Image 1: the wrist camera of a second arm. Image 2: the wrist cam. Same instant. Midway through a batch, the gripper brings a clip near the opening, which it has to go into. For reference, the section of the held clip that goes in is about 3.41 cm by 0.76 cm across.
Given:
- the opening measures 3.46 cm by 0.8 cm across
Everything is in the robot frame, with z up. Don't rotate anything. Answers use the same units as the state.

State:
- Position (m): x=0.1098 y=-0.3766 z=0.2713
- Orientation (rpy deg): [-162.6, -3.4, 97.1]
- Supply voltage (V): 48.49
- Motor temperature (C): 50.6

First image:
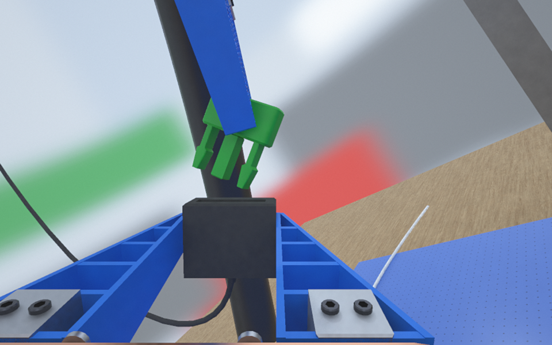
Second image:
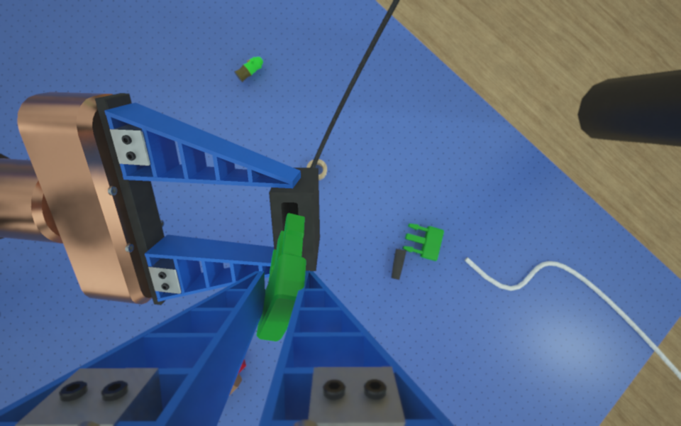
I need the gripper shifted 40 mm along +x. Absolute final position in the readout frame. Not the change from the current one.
x=0.1498 y=-0.3766 z=0.2713
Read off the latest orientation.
[-162.6, -3.4, 97.1]
